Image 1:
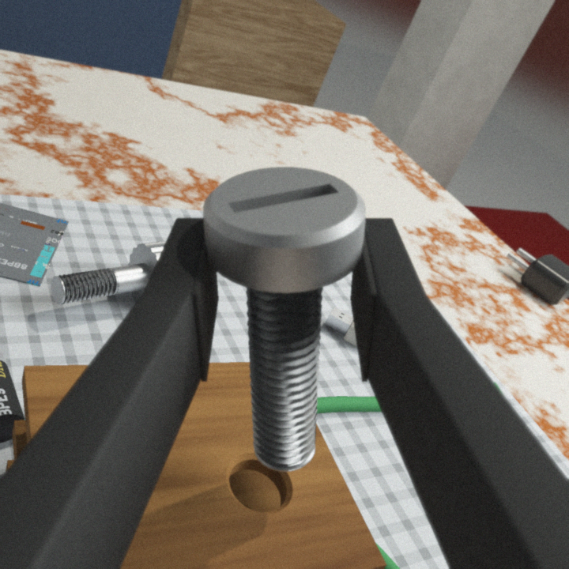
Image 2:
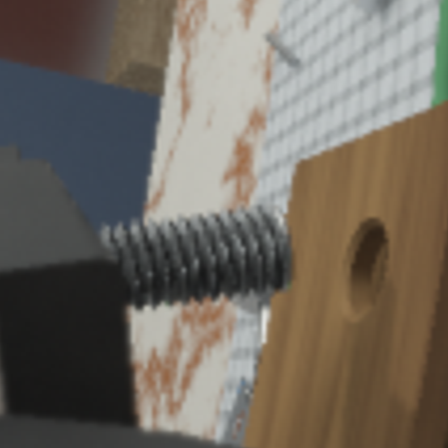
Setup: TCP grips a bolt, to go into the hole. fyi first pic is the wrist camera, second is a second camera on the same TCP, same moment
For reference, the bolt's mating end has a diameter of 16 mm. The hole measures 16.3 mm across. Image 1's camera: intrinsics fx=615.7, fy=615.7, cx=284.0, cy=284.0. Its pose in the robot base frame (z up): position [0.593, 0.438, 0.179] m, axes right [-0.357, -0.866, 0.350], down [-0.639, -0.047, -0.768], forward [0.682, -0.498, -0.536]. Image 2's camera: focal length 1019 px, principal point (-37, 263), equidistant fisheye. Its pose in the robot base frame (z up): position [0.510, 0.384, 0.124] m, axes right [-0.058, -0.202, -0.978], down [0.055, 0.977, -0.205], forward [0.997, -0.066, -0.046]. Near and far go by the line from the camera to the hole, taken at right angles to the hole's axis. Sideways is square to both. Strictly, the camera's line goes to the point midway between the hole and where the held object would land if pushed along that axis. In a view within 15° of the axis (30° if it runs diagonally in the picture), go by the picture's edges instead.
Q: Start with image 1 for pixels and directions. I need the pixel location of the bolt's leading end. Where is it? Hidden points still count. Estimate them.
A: (284, 447)

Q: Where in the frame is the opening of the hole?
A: (259, 482)

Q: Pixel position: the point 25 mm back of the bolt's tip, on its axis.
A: (284, 375)

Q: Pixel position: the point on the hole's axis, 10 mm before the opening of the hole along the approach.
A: (272, 459)

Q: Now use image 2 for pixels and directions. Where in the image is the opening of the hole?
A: (362, 269)

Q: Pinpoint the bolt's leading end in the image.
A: (281, 247)

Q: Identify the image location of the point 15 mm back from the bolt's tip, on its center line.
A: (196, 259)

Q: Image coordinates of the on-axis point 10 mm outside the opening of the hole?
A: (312, 257)

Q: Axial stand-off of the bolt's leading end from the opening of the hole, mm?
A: 16 mm

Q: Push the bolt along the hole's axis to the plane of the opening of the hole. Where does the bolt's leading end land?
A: (366, 267)

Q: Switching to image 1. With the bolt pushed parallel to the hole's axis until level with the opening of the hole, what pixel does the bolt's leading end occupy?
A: (262, 486)

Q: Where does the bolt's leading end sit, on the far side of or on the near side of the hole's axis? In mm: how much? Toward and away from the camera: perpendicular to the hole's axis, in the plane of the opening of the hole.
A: 1 mm to the near side

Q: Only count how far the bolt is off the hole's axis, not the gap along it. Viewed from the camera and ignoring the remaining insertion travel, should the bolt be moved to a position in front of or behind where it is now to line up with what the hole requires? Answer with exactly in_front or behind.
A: behind

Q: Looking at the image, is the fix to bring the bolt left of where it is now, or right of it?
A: The fix is to bring it left.

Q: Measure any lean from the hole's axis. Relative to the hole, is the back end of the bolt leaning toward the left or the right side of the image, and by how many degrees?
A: Toward the left side, 19 degrees

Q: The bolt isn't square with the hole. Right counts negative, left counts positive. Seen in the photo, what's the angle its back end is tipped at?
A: 19°

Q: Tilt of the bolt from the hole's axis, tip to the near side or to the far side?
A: far side

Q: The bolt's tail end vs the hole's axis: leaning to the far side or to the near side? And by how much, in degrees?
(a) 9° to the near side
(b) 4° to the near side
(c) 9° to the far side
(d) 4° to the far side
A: a

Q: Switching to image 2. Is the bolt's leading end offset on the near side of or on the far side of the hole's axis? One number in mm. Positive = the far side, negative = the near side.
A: -1

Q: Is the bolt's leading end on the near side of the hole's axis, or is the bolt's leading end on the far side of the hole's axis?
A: near side

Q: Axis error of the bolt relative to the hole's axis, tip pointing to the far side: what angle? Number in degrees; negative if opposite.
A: -5

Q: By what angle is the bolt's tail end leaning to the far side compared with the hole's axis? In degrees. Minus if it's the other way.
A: 5
